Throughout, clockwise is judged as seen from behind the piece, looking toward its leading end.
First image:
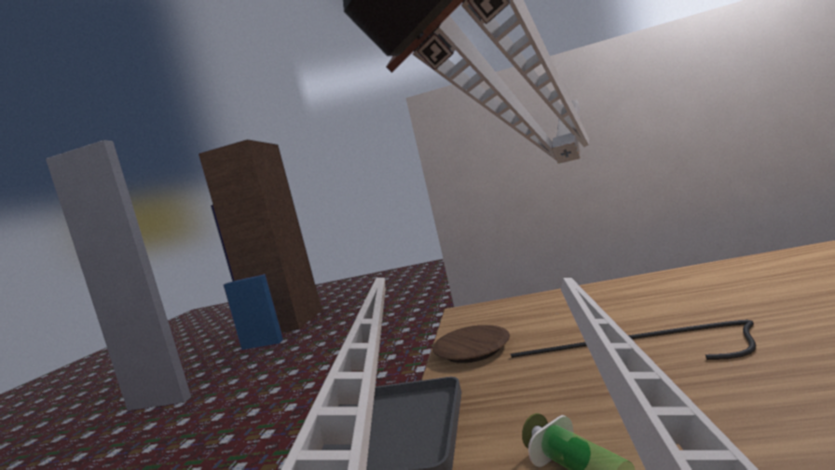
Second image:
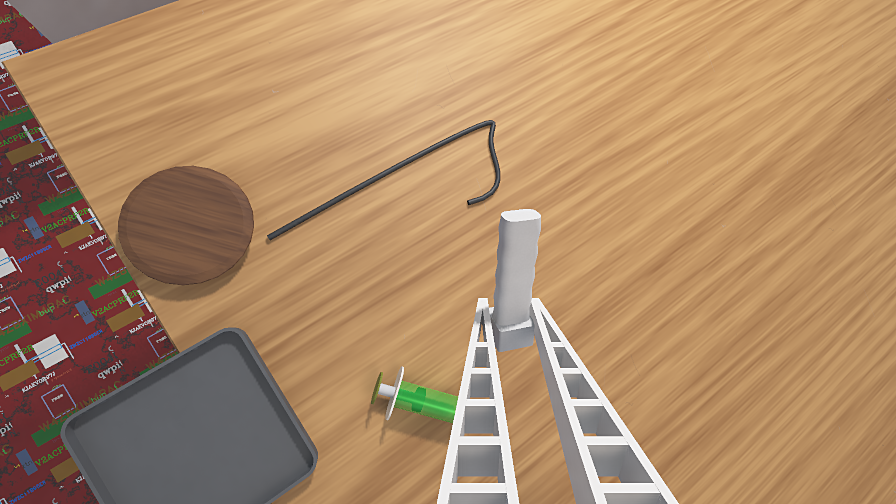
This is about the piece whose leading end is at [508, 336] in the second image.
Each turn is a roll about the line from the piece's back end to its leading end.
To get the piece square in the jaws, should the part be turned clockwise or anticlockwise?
clockwise

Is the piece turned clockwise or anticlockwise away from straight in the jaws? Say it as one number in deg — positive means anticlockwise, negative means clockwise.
16

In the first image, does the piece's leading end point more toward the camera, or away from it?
toward
